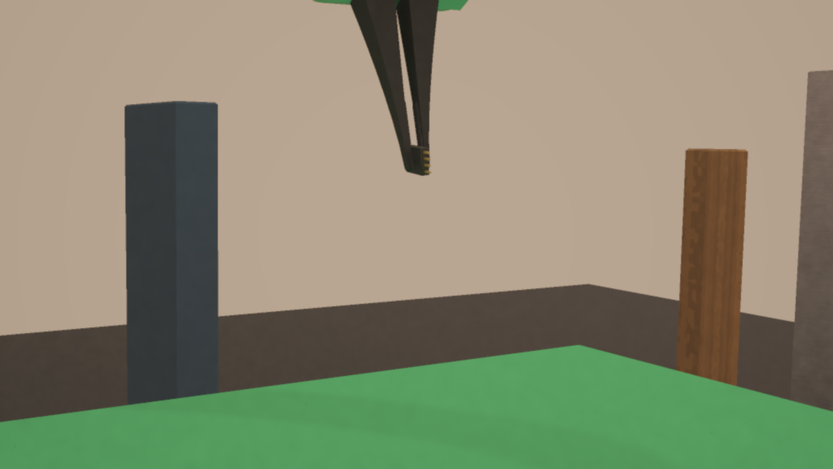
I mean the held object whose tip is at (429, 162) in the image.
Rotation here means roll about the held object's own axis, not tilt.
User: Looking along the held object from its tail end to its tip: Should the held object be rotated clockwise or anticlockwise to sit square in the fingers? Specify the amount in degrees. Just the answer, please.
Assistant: Anticlockwise, 6.6°
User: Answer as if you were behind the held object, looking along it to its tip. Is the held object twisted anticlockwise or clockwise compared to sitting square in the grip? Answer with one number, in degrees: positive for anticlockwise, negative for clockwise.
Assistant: -6.6
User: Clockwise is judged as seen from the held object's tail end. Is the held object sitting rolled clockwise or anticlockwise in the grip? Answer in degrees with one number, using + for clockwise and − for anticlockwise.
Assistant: 6.6
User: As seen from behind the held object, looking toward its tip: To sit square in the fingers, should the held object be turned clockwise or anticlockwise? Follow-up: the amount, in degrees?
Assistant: Anticlockwise, 6.6°
